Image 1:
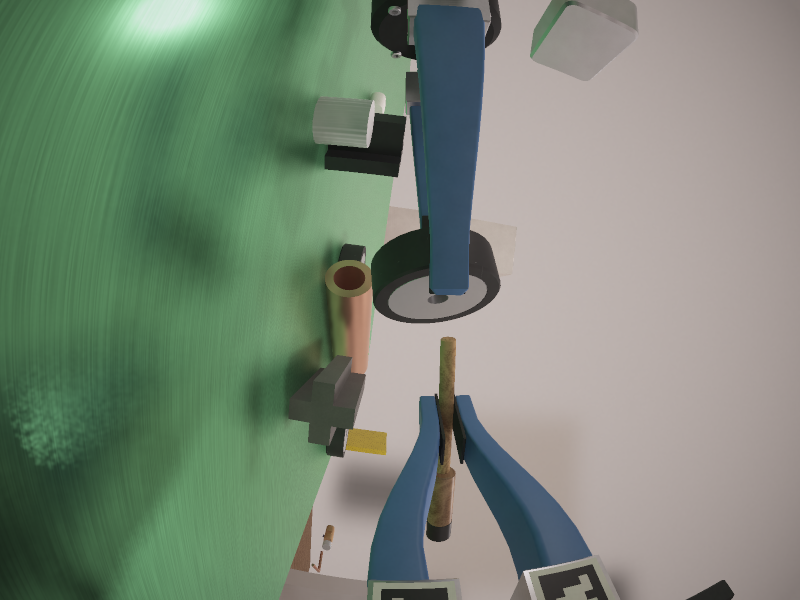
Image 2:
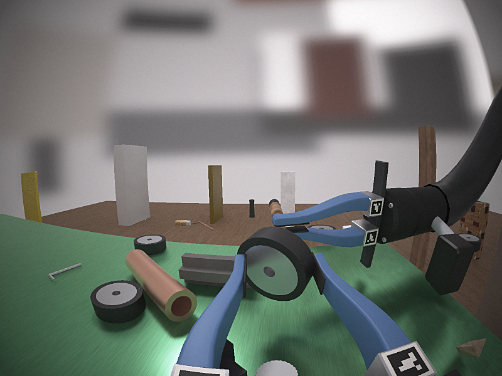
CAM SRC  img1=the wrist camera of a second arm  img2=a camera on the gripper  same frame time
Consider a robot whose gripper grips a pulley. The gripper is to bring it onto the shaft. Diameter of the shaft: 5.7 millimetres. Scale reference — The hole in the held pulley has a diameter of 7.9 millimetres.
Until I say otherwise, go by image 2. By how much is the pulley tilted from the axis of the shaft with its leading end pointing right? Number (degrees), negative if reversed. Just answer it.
33

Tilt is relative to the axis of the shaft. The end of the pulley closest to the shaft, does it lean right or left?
It leans right.

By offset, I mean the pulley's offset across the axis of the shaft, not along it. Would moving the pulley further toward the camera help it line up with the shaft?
Yes

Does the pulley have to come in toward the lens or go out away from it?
in

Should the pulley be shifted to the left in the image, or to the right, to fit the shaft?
It should be shifted to the right.

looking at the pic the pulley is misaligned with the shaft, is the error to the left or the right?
to the left
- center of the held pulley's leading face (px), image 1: [437, 299]
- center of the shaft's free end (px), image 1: [448, 338]
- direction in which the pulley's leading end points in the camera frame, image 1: [0.10, 0.89, -0.44]
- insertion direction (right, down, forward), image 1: [0.00, 0.99, 0.11]
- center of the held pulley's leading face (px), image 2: [280, 258]
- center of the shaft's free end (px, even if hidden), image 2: [286, 244]
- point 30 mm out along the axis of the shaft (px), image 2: [293, 267]
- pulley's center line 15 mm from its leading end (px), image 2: [269, 271]
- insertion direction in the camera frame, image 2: [0.00, -0.24, 0.97]
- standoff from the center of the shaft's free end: 13 mm
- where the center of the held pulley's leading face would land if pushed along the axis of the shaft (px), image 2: [278, 248]
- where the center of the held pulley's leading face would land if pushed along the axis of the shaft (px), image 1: [437, 334]
